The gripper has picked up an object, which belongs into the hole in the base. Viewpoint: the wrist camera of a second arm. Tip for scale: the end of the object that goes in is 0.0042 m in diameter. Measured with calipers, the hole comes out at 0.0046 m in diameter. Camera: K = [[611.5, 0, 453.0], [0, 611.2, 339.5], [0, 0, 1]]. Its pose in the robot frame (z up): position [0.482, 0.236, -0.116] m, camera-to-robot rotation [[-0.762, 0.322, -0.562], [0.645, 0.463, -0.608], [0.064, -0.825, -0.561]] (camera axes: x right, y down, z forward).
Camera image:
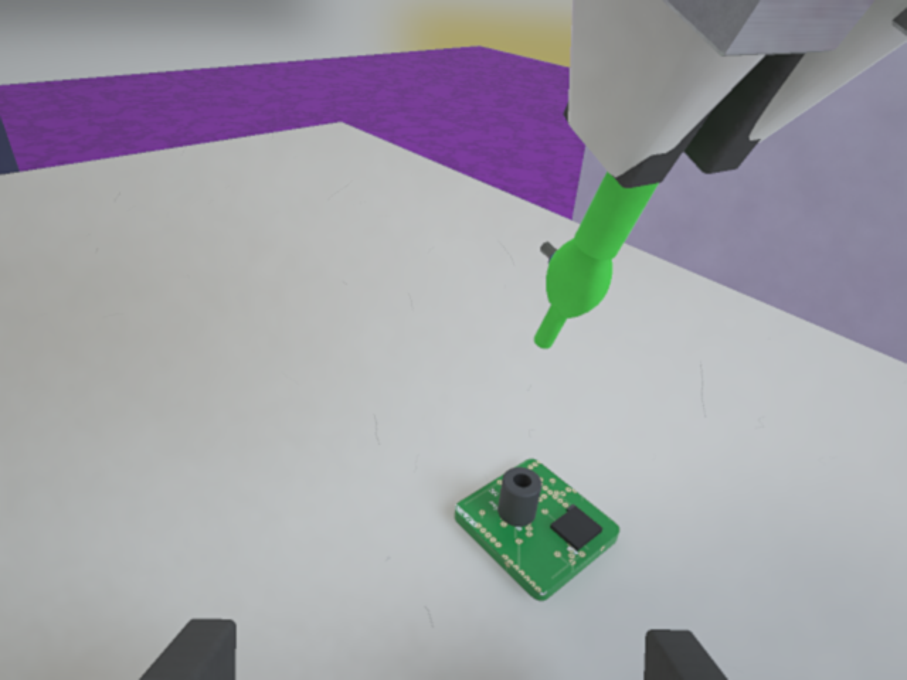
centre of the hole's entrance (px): (522, 480)
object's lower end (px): (542, 341)
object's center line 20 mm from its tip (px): (581, 271)
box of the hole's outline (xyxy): [513, 473, 531, 487]
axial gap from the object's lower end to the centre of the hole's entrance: 42 mm
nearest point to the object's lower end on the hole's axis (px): (547, 340)
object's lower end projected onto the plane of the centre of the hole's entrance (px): (517, 482)
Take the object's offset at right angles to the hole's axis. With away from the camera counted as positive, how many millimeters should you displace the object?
1 mm
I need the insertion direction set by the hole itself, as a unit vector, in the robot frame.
[0.00, 0.00, -1.00]
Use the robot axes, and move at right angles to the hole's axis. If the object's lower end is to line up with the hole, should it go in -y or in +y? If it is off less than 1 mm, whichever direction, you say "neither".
neither
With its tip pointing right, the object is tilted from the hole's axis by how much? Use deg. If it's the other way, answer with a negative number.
-13.6
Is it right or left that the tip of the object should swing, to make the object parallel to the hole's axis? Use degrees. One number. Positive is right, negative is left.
13.6
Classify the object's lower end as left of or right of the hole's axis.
left
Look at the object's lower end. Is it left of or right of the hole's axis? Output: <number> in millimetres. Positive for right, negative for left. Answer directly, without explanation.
-1
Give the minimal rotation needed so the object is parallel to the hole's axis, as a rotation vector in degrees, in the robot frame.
[17, 0, 0]
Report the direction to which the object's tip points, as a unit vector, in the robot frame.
[0.00, -0.29, -0.96]
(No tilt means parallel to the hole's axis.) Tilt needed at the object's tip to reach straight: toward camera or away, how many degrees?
Toward, 10.3°
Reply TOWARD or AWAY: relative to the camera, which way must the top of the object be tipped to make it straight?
AWAY
